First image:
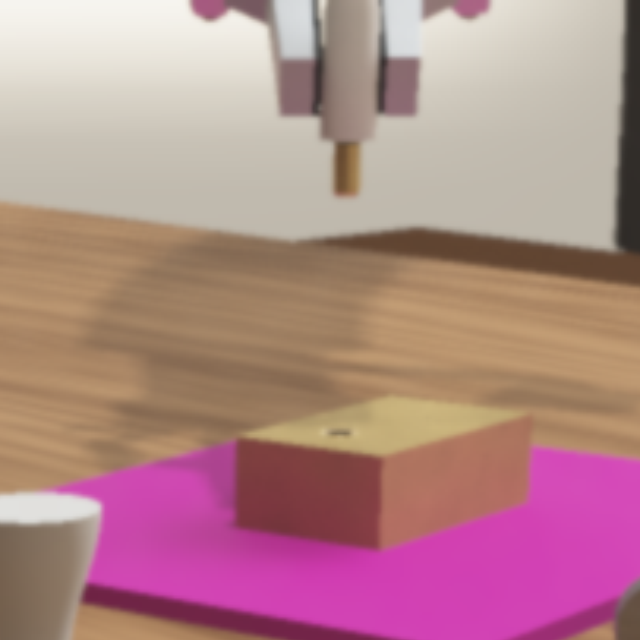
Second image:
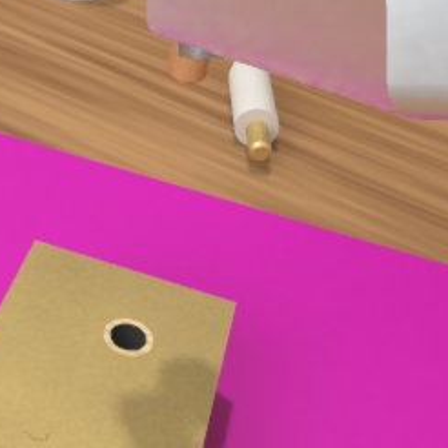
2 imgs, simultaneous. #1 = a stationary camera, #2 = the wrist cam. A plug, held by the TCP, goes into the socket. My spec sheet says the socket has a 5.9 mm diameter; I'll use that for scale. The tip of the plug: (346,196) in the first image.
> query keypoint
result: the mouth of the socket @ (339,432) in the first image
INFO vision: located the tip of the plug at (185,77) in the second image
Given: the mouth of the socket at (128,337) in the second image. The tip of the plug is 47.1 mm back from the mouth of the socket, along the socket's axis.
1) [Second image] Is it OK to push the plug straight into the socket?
Yes. It's lined up and straight, so push it straight in.

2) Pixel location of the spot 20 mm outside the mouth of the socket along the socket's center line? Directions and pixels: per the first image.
(342,333)

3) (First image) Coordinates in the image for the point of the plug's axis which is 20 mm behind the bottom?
(349,91)

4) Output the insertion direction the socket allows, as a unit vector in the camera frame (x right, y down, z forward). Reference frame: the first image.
[0.01, 0.93, 0.36]

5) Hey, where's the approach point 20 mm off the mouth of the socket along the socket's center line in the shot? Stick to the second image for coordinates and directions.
(151,233)

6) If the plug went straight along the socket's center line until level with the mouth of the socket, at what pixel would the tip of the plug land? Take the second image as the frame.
(128,336)

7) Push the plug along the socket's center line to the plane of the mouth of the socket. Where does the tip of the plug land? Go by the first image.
(339,432)

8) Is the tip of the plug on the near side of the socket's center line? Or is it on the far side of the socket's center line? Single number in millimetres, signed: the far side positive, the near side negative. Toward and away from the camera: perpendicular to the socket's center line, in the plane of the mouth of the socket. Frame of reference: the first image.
-0.1
